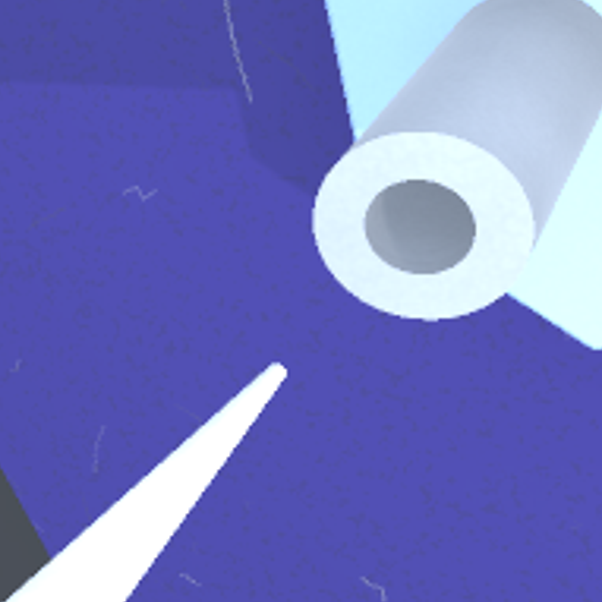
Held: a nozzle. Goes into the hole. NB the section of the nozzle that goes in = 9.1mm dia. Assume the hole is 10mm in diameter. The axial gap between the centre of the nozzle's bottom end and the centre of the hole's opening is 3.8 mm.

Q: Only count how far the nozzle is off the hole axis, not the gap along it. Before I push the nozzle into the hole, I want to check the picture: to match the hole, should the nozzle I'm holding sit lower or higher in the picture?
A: higher
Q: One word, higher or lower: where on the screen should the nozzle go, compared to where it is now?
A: higher
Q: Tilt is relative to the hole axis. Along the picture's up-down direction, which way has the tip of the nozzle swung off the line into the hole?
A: Upward
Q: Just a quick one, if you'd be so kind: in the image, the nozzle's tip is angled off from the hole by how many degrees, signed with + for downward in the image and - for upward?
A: -8°
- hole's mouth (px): (418, 227)
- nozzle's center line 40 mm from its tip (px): (76, 594)
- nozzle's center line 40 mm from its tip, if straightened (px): (133, 571)
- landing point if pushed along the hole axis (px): (288, 355)
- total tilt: 11°
